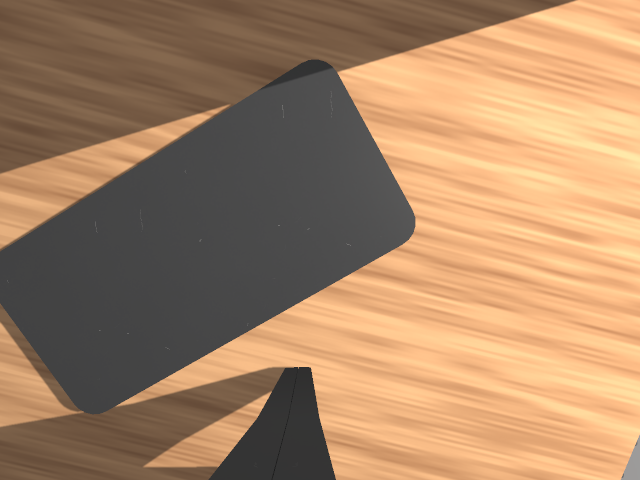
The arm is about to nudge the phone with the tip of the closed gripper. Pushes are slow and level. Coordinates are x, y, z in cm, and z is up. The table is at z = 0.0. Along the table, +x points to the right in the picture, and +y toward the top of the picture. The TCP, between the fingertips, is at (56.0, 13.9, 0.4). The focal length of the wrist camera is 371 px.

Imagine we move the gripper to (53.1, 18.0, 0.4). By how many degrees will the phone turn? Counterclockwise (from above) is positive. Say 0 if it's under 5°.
0

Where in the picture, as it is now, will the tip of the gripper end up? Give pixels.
(213, 260)

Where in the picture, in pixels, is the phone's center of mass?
(200, 248)
